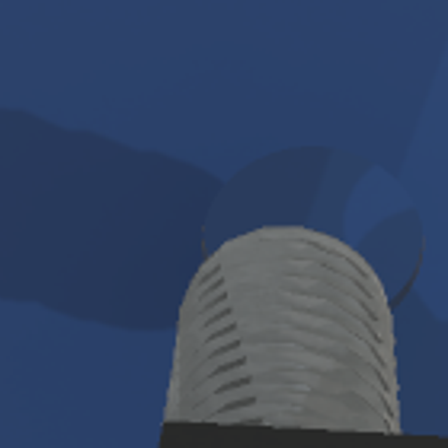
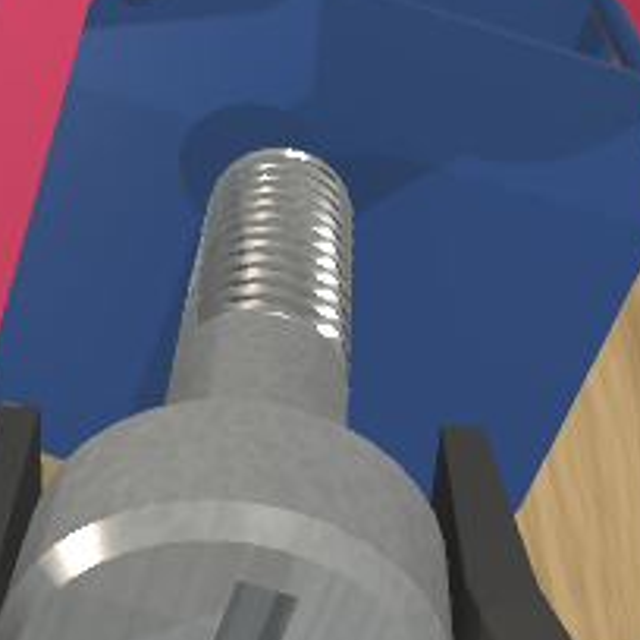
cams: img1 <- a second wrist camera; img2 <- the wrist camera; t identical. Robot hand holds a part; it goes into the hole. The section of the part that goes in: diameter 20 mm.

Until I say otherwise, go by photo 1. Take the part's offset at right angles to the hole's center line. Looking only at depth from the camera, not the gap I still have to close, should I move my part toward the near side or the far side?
Toward the near side.
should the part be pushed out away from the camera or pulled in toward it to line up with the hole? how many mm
pulled in toward the camera, 4.4 mm
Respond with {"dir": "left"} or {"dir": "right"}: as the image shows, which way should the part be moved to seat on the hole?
{"dir": "right"}
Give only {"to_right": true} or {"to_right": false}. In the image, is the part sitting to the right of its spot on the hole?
{"to_right": false}
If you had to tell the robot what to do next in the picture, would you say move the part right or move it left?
I'd say move it right.
